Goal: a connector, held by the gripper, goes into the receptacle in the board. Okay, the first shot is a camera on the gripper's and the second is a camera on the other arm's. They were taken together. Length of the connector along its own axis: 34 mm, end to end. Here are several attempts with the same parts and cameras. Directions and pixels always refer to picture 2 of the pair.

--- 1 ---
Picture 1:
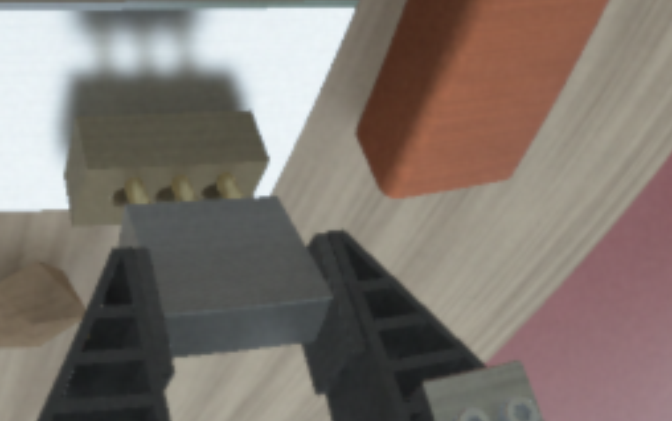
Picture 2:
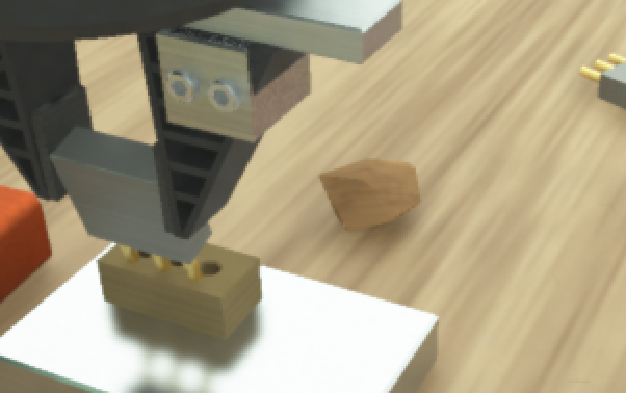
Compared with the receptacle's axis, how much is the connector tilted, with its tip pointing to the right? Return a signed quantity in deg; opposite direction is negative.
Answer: 9.6
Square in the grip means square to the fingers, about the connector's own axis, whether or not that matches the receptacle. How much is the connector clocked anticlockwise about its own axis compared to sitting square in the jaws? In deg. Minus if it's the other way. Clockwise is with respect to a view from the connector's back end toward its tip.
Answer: 0.0
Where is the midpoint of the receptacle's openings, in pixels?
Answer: (178, 259)
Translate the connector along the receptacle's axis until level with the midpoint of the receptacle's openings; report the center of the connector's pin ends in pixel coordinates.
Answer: (164, 271)

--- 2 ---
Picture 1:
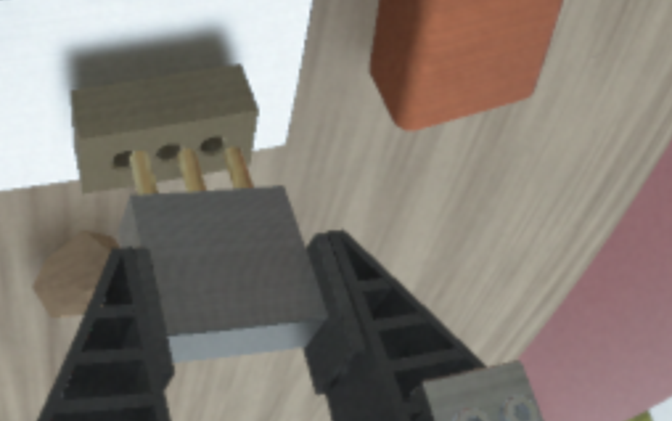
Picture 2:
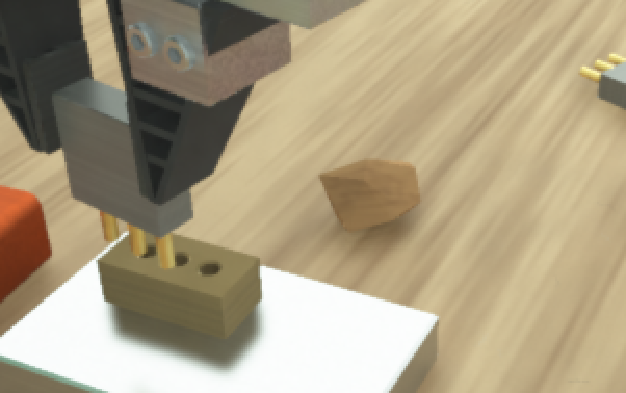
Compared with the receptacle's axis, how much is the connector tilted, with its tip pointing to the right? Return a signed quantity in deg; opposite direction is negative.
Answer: 0.0
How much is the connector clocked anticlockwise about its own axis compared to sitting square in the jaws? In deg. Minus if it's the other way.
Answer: 0.0
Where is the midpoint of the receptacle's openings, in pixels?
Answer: (178, 259)
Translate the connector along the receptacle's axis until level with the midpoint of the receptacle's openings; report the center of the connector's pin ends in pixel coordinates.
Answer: (145, 288)
